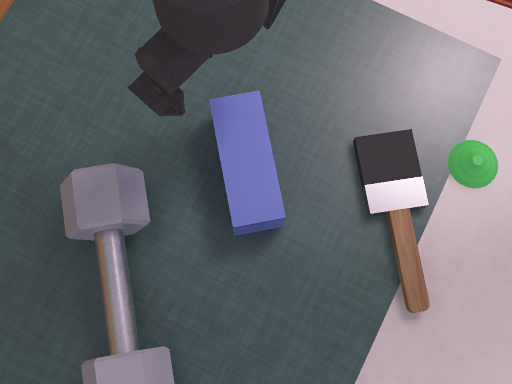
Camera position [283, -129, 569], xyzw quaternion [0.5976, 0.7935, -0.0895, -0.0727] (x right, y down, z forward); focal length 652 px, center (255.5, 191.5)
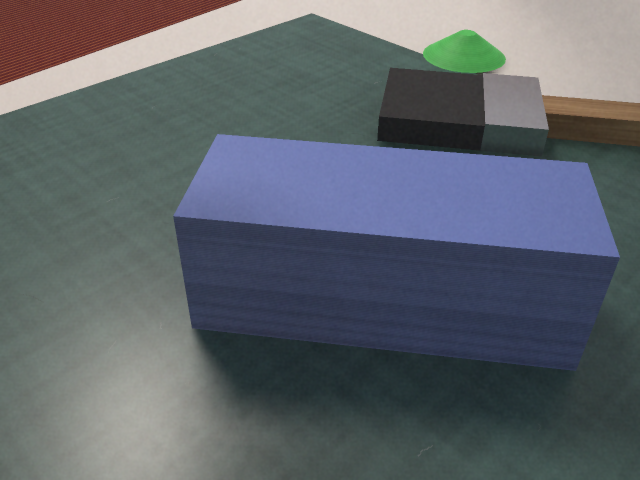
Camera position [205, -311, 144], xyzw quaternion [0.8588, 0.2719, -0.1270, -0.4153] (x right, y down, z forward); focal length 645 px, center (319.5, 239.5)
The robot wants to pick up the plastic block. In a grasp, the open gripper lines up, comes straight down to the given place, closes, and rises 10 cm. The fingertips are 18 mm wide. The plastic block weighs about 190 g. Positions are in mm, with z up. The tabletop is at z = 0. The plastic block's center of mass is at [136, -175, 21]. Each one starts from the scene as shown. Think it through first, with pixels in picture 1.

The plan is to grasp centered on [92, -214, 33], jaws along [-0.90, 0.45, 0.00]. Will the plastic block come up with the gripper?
Open fingertips: [182, 137] and [252, 66]
Their height above the table: 33 mm
Way in: clear.
The fingers overlap it by 10 mm from their tips.
They meet a corner or a slope.
That's too steep for friction to hold.
Answer: No.

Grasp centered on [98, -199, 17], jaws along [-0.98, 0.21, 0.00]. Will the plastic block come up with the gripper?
Open fingertips: [209, 160] and [256, 76]
Their height above the table: 17 mm
Way in: clear.
The fingers overlap it by 25 mm from their tips.
They meet a corner or a slope.
That's too steep for friction to hold.
Answer: No
